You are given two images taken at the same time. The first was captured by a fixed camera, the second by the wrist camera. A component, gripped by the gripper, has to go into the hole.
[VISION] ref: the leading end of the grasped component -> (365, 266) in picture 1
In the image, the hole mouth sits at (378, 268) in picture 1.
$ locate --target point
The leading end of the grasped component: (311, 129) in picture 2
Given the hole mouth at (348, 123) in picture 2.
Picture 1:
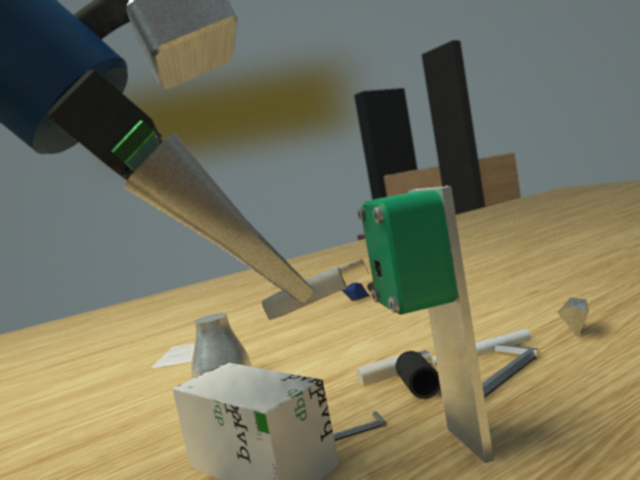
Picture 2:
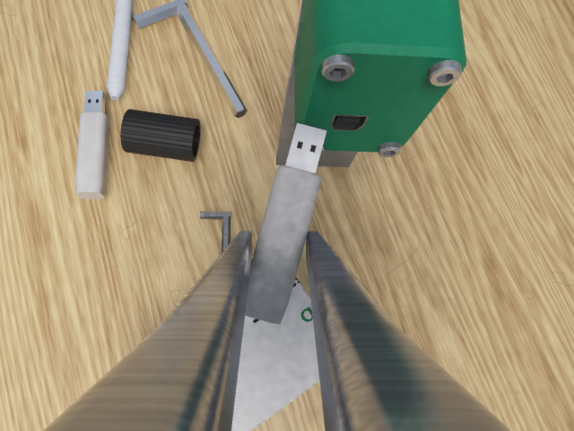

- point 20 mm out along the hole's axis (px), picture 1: (336, 278)
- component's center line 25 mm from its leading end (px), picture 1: (317, 287)
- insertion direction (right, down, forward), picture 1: [0.96, -0.20, 0.22]
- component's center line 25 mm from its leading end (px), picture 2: (287, 219)
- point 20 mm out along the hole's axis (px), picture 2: (351, 192)
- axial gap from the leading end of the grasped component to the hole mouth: 2.6 mm
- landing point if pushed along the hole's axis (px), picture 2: (311, 120)
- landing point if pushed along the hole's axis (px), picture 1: (371, 265)

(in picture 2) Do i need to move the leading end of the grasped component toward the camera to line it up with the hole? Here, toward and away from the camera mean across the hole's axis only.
no

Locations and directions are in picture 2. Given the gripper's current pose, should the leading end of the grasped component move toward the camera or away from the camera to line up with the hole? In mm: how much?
away, 2.5 mm

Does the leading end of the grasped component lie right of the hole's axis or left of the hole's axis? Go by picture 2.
left

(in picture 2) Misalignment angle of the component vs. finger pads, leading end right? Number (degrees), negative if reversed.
15

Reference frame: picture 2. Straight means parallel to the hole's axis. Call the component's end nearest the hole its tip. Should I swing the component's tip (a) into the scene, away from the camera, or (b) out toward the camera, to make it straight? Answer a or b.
a

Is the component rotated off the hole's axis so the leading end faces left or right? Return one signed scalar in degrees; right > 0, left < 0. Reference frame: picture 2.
16

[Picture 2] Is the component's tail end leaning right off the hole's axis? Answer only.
no

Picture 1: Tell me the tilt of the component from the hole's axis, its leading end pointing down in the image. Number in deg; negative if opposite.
-11

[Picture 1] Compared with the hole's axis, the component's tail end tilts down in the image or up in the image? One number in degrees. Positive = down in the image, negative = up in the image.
11
